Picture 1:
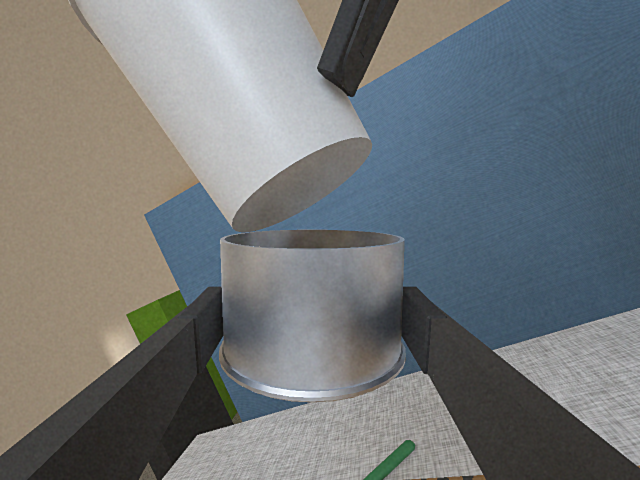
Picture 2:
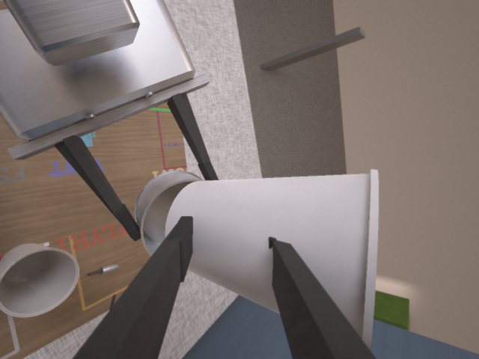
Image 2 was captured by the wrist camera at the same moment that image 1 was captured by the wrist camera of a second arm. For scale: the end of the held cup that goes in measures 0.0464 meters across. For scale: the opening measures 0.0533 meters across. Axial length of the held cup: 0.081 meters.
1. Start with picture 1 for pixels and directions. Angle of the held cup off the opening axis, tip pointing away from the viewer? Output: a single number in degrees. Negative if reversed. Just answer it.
-15
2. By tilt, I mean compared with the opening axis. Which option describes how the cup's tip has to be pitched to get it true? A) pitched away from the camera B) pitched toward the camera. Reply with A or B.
A
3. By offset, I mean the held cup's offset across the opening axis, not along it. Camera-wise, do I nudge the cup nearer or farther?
farther
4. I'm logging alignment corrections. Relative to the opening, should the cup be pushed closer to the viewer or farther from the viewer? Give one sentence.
It should be pushed farther from the viewer.
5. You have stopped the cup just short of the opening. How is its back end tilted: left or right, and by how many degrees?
Left, 31°
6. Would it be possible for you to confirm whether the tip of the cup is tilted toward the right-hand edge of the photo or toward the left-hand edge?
It is tilted toward the right-hand edge.
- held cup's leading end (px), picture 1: x=303, y=190
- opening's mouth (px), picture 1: x=312, y=236
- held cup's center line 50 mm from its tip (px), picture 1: x=222, y=57
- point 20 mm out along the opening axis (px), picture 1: x=312, y=171
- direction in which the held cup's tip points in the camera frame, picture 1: [0.51, 0.85, -0.12]
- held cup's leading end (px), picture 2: x=197, y=223
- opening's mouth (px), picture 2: x=190, y=224
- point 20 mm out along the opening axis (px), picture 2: x=200, y=236
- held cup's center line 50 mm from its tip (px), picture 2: x=287, y=240
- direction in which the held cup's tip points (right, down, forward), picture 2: [-0.86, -0.05, 0.50]
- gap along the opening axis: 0.0141 m
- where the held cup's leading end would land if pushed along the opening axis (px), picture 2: x=190, y=216
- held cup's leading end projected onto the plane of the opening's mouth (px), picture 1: x=304, y=238
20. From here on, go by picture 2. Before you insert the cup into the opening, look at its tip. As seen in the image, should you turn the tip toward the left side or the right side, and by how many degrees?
The right side, 34 degrees
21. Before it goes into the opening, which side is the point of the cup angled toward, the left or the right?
It's angled toward the left.
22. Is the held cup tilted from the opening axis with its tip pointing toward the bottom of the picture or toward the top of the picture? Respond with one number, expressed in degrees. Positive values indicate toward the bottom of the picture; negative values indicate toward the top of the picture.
+1
